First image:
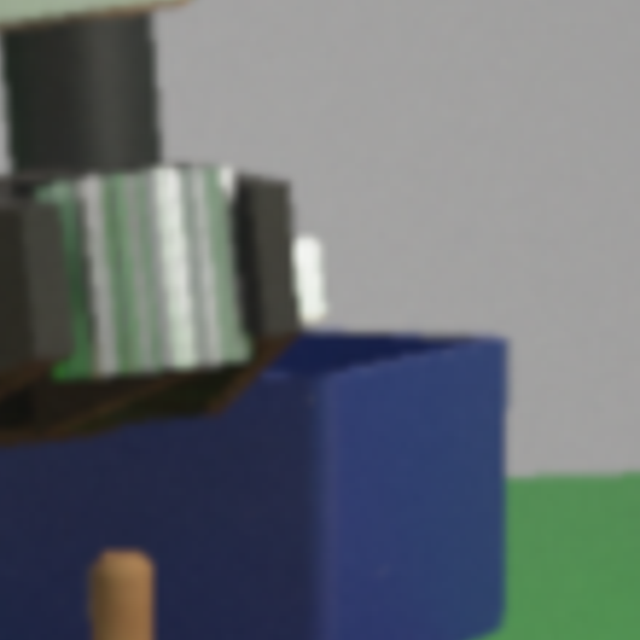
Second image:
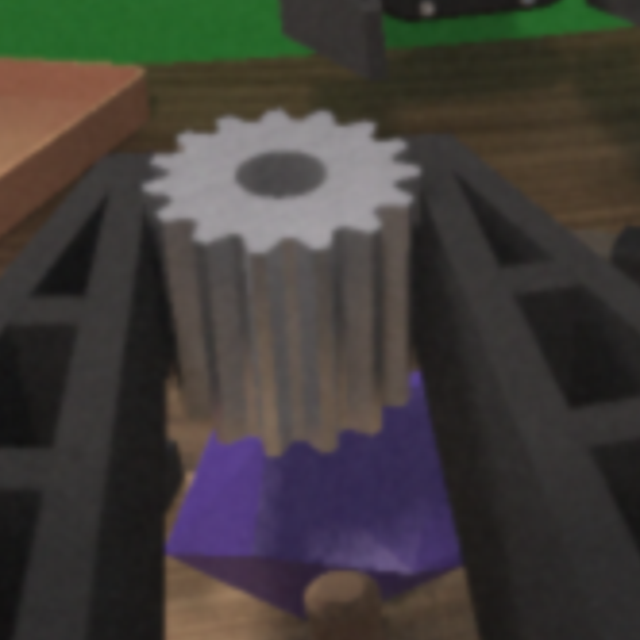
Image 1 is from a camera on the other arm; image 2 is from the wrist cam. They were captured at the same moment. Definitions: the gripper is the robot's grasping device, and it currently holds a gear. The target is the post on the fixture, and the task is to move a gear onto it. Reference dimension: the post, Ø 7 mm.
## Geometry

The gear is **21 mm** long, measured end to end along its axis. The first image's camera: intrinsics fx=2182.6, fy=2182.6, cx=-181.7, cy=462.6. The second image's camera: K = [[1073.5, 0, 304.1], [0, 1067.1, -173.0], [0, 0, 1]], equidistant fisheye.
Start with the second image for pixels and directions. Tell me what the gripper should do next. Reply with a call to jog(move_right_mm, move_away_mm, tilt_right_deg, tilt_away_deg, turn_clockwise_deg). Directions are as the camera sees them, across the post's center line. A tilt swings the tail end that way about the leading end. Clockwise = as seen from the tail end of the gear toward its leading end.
jog(1.8, -6.3, -3, 7, 0)
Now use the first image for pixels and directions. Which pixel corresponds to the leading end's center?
(150, 368)
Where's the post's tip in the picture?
(121, 555)
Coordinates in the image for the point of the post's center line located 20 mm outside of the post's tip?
(118, 383)
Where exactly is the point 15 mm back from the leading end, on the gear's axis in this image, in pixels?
(137, 233)
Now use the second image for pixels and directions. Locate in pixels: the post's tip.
(341, 586)
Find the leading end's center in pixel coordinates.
(292, 370)
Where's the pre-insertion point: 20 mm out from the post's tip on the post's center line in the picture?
(321, 430)
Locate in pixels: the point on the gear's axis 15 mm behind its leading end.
(284, 235)
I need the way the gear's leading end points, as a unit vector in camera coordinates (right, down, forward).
[0.04, 0.97, 0.23]
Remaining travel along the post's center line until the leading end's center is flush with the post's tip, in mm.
22 mm
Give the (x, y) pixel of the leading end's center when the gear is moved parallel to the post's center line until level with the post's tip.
(316, 544)
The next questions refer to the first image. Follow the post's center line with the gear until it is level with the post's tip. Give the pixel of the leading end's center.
(152, 565)
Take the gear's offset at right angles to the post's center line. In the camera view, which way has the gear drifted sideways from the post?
To the right
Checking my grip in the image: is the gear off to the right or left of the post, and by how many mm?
Right, 4 mm
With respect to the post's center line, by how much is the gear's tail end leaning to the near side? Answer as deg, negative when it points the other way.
-6
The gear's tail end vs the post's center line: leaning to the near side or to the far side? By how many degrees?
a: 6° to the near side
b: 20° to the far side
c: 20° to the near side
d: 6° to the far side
d
